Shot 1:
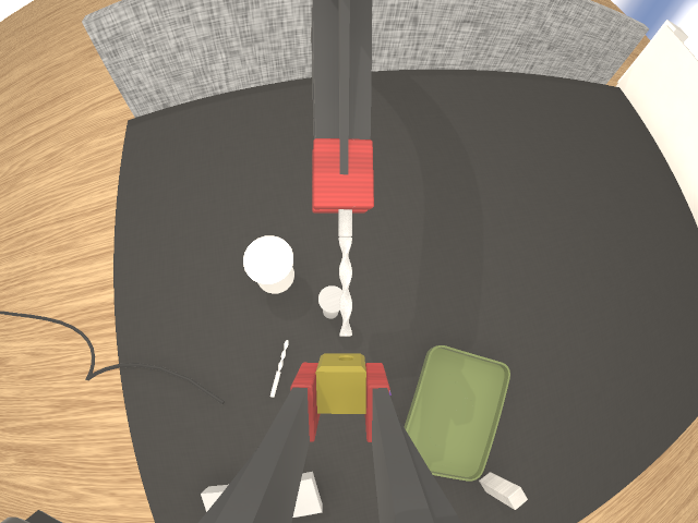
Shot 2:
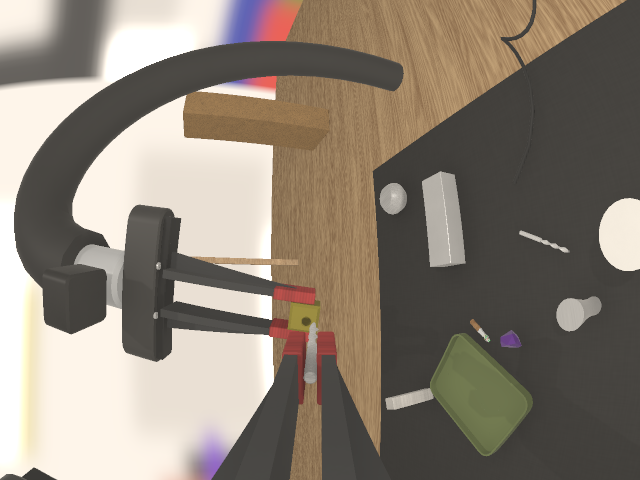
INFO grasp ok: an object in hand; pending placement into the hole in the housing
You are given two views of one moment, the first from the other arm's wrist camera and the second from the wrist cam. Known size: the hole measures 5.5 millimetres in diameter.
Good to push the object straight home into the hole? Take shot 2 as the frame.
No. Move the object 4.9 mm left. Then push it straight in.
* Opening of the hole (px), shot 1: (346, 358)
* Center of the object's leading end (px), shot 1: (345, 335)
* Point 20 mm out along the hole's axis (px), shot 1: (345, 305)
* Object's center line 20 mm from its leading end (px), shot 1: (345, 284)
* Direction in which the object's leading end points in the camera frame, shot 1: [0.00, 1.00, 0.03]
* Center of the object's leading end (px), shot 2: (314, 326)
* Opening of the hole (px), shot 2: (306, 321)
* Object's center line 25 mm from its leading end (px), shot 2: (313, 340)
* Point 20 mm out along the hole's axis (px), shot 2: (304, 331)
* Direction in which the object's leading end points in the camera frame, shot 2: [0.00, -0.02, 1.00]
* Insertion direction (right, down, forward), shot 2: [0.00, -0.02, 1.00]
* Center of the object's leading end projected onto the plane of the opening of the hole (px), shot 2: (314, 322)
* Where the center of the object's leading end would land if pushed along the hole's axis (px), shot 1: (346, 354)
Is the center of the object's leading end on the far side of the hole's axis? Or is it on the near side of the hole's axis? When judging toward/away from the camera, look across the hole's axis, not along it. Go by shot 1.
Far side
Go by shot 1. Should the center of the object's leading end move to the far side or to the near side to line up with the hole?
Near side
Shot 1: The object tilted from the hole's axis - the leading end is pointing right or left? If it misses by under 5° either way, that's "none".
none
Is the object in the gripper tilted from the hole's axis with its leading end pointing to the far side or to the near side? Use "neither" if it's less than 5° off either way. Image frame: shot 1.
neither
